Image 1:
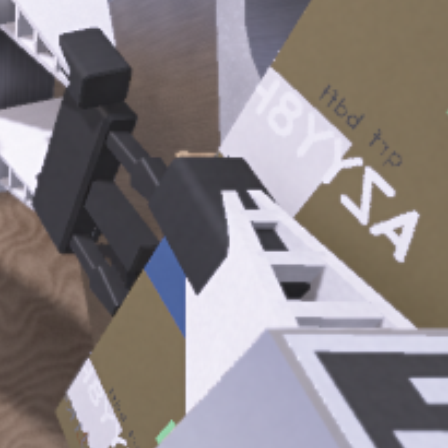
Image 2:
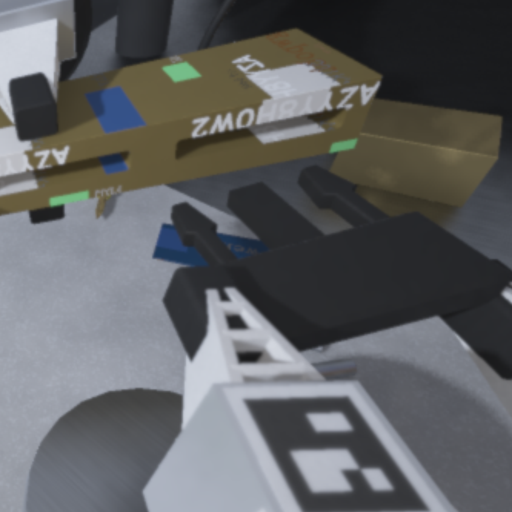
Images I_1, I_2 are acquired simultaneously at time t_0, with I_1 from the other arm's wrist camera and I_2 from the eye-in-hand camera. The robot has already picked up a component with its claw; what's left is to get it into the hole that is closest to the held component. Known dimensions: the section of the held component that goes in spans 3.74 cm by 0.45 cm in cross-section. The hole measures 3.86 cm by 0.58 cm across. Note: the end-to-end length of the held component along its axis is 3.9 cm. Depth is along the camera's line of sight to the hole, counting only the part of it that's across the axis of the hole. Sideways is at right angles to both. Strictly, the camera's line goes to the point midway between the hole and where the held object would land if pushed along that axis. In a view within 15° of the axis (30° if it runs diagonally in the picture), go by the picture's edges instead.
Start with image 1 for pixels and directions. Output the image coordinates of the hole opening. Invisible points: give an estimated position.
(135, 348)

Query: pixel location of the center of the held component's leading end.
(146, 260)

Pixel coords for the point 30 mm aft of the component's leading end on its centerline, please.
(78, 165)

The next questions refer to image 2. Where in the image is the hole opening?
(258, 134)

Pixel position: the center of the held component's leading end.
(242, 192)

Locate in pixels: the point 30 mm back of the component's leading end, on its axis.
(341, 283)

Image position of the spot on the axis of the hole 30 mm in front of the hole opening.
(336, 208)

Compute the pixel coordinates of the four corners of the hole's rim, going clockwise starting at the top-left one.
(176, 140), (349, 105), (341, 128), (174, 161)

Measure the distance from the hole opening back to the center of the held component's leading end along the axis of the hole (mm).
13.4 mm

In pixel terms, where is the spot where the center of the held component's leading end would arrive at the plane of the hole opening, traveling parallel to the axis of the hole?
(217, 162)

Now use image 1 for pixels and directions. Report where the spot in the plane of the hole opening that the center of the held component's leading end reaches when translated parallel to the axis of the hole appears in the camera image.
(183, 321)

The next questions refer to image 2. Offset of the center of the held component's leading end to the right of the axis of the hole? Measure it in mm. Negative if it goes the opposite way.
-10.4

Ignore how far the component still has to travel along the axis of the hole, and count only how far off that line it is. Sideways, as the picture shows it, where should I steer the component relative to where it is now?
Further right

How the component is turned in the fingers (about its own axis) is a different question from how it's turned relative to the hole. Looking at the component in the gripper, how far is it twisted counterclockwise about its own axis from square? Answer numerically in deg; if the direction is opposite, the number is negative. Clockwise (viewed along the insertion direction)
13

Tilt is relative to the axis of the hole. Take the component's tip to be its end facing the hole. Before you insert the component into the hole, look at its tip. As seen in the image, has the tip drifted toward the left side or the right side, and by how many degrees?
The left side, 5 degrees

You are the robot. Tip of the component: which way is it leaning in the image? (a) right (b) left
b

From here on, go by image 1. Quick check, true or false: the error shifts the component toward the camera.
True

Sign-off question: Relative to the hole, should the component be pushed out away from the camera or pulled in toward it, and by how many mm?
Out away from the camera, 3.8 mm
